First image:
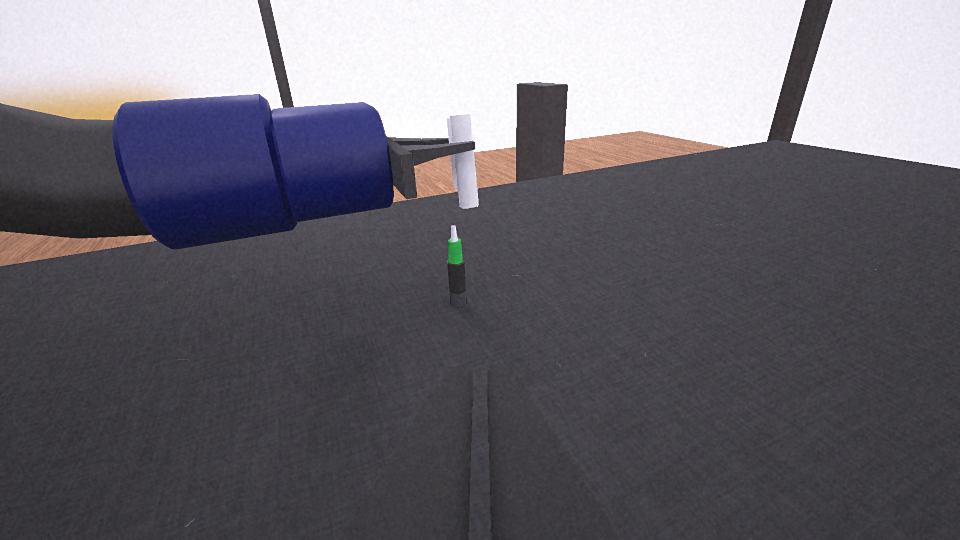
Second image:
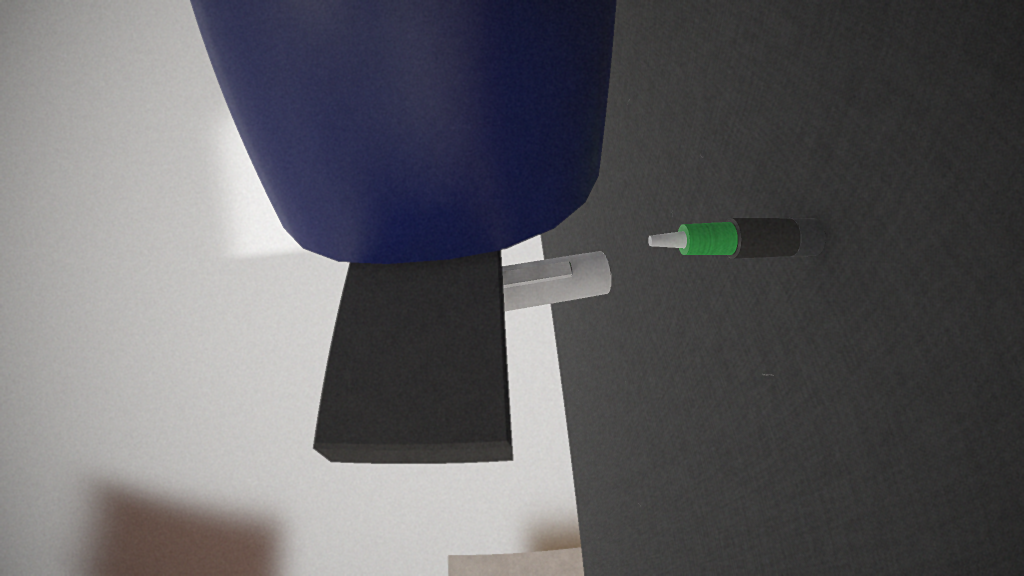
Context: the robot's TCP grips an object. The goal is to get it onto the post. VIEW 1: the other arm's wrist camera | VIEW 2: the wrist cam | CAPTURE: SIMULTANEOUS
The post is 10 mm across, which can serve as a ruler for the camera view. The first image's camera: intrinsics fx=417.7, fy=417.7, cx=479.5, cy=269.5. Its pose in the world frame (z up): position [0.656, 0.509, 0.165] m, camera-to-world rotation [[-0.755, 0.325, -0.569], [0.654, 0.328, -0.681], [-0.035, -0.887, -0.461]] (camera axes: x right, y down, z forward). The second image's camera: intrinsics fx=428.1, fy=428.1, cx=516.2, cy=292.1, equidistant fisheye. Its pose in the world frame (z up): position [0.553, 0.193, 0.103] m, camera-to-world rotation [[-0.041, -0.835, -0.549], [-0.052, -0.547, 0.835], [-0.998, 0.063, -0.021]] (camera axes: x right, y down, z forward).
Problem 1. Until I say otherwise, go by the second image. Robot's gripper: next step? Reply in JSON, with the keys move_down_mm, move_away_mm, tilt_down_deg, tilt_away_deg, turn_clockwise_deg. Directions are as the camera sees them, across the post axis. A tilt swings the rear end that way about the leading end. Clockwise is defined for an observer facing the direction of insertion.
{"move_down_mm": -8.4, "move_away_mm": -9.0, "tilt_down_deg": -5, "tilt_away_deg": 5, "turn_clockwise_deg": 0}
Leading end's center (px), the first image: [469, 206]
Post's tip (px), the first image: [453, 226]
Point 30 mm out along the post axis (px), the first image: [450, 182]
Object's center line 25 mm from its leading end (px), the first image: [465, 168]
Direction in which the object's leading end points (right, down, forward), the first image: [0.09, 0.93, 0.35]
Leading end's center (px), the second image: [604, 272]
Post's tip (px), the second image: [650, 240]
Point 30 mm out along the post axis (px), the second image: [545, 245]
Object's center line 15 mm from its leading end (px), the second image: [555, 280]
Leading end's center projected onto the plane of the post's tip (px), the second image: [642, 270]
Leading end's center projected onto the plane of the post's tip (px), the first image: [470, 222]
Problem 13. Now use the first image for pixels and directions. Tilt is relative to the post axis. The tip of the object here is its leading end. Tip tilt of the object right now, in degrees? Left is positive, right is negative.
-3°
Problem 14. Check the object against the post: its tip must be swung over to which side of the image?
Left
